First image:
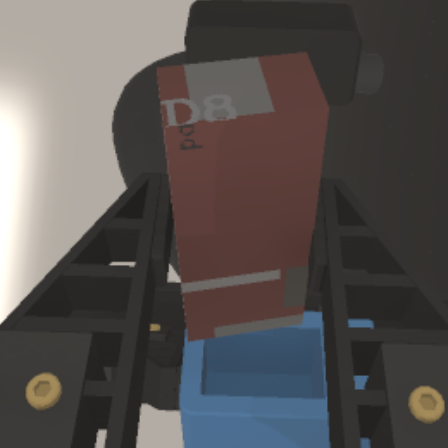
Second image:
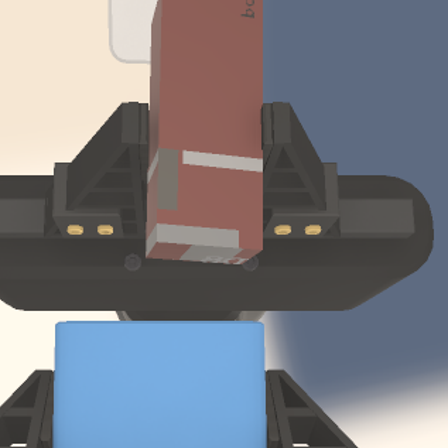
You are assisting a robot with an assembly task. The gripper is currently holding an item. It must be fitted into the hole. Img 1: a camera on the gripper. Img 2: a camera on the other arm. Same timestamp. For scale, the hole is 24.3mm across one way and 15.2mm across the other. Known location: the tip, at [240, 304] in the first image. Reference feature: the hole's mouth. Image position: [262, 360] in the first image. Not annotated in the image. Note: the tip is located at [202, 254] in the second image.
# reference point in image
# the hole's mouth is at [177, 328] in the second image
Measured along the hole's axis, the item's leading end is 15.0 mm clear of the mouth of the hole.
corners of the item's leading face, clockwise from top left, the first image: [181, 285], [287, 270], [302, 324], [188, 341]
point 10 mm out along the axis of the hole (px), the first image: [265, 335]
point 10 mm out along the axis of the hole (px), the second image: [177, 281]
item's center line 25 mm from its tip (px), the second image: [203, 137]
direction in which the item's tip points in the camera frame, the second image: [-0.02, 0.99, -0.10]
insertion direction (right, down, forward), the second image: [0.00, 0.99, -0.11]
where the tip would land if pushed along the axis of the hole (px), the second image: [202, 326]
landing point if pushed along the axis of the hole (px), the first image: [238, 343]
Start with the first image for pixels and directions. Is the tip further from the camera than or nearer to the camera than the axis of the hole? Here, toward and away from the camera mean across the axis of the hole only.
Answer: further
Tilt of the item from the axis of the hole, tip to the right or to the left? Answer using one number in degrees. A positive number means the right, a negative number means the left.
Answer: 1
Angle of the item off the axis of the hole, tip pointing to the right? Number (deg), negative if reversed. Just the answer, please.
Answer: 1
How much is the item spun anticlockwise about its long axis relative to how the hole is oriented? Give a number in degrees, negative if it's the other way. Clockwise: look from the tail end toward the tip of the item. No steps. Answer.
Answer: 11
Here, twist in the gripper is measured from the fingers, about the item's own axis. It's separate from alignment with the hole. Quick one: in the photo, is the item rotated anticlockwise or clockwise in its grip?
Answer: It's rotated anticlockwise in its grip.
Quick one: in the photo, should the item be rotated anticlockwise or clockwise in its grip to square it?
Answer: It should be rotated clockwise in its grip.
